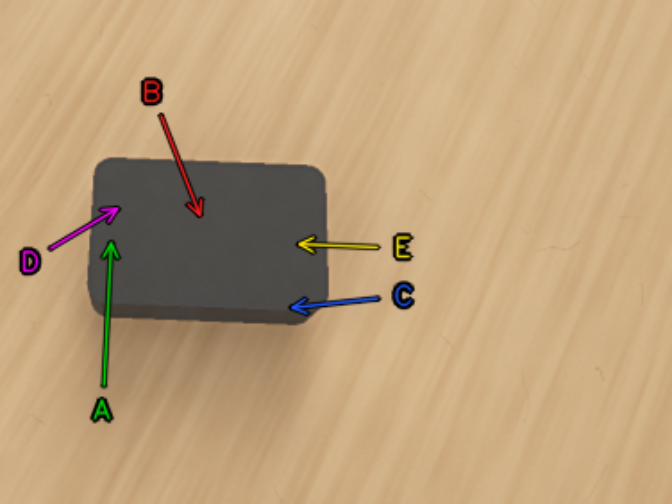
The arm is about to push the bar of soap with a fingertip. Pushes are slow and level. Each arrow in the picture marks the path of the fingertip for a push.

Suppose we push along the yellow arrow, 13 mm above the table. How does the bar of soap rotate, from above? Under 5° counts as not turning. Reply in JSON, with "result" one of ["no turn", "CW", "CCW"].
{"result": "no turn"}
